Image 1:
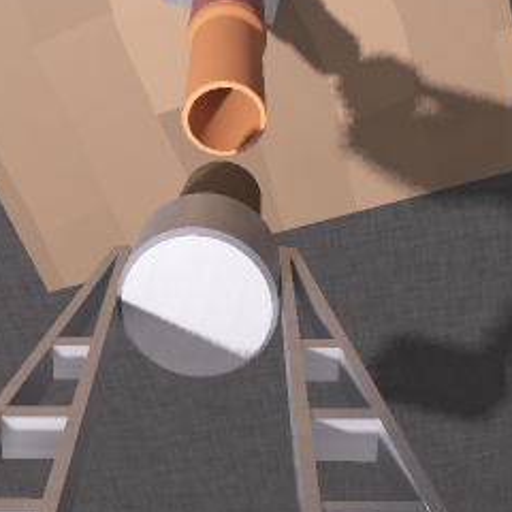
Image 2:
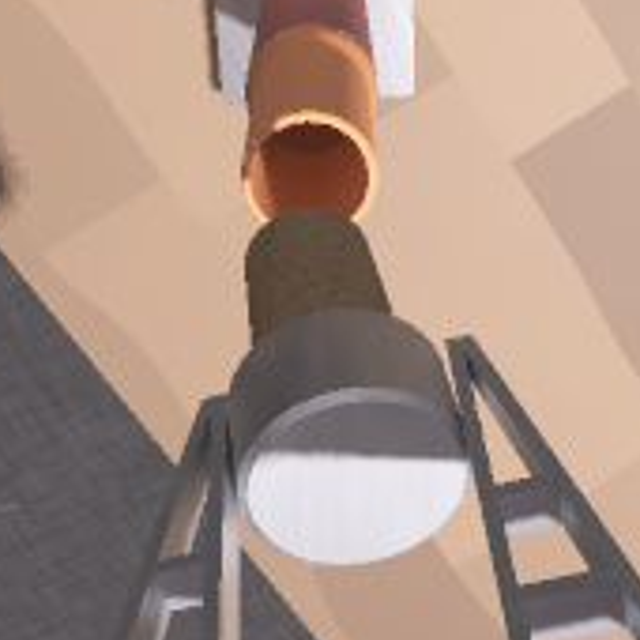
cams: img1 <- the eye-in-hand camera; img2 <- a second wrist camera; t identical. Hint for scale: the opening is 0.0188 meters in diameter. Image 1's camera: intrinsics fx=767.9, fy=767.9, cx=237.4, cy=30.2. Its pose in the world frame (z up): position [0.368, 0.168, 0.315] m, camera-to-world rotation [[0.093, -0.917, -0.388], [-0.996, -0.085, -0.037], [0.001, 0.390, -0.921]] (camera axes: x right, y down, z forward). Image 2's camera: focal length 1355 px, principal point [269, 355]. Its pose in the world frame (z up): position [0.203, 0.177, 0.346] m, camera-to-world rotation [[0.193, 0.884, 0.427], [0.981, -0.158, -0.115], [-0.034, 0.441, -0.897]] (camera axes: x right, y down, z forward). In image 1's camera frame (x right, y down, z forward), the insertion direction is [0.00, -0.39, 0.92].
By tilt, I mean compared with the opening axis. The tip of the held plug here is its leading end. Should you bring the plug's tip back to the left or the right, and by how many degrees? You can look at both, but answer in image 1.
The left, 4.6°
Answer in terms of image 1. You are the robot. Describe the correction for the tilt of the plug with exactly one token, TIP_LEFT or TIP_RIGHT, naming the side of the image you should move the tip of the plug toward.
TIP_LEFT
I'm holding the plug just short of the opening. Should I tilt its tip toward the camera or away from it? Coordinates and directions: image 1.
Toward the camera.
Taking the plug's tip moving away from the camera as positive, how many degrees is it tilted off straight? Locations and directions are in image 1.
12.9°
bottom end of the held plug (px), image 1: [222, 198]
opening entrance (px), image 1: [224, 119]
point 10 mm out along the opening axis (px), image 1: [223, 140]
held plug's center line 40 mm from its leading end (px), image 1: [199, 293]
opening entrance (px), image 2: [309, 179]
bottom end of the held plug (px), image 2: [307, 261]
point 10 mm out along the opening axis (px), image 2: [308, 201]
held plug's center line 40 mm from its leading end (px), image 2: [351, 460]
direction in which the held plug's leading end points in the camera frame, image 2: [-0.10, -0.61, 0.79]
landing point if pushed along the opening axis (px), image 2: [309, 179]
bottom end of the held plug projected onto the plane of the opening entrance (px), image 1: [224, 119]
